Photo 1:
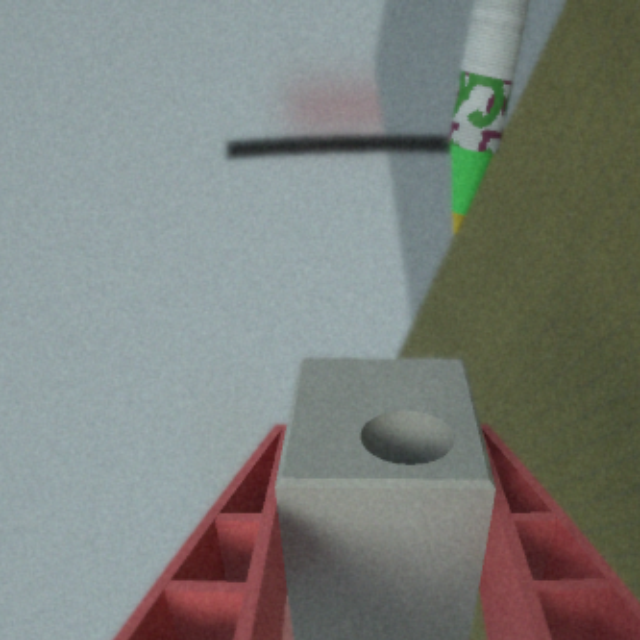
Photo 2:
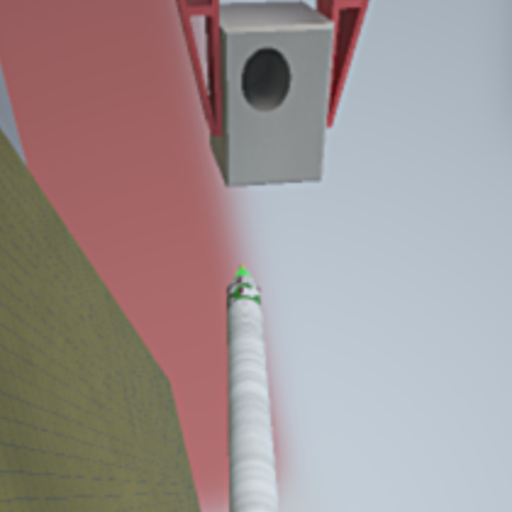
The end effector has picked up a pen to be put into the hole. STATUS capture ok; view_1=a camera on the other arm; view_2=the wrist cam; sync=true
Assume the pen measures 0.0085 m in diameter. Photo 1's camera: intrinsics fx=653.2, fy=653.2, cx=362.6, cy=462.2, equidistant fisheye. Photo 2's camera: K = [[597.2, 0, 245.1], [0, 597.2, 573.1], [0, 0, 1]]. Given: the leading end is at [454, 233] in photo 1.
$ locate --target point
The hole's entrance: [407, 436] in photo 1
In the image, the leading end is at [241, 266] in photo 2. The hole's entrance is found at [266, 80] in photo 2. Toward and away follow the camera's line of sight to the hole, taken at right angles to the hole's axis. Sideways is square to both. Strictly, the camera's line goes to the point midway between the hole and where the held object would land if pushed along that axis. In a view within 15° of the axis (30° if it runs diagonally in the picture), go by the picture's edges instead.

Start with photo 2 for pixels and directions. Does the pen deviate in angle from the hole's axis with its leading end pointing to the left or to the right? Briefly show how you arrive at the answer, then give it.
Leading end at [241, 266]
50 mm back along its center line: [246, 365]
If it were straight, that would be at [278, 364]
The difference has a component of 27.7 px to the left
At about 4.57 px/mm, that's 27.7 / 4.57 = 6.1 mm
Its tail end leans asin(6.1 / 50) = 7° that way, so its leading end points to the right
=> Right
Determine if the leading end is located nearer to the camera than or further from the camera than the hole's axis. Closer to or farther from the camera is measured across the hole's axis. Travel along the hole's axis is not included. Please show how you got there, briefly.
Photo 2: leading end at [241, 266], hole at [266, 80]
Photo 1: leading end at [454, 233], hole at [407, 436]
Let g be the gap along the axis, d the offset away from photo 2's camera, and s the offset to the right in photo 2
s ≈ -26.1 mm
In photo 2 it looks 23.3 mm out along the axis: 0.27 g + 0.93 d + 0.25 s = 23.3
In photo 1 it looks 34.8 mm out along the axis: 0.82 g + 0.47 d - 0.32 s = 34.8
Solving: g = 16.6 mm, d = 27.2 mm
=> Further
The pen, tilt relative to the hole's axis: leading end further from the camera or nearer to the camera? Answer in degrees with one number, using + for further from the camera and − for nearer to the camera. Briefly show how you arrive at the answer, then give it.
Leading end at [241, 266]
50 mm back along its center line: [246, 365]
If it were straight, that would be at [278, 364]
The difference has a component of 14.4 px nearer to the camera
At about 3.95 px/mm, that's 14.4 / 3.95 = 3.6 mm
Its tail end leans asin(3.6 / 50) = 4° that way, so its leading end points further from the camera
=> 4
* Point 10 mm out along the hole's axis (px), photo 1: [410, 370]
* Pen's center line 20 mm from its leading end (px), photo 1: [478, 120]
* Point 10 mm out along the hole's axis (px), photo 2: [274, 91]
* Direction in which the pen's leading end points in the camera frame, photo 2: [-0.03, -0.77, 0.64]
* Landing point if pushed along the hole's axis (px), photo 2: [232, 241]
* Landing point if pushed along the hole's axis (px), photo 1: [449, 321]
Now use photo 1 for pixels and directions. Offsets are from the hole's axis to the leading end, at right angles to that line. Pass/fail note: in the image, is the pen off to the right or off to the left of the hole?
Off to the right
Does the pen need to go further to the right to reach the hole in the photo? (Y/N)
N
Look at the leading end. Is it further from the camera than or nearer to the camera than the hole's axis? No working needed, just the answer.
Further
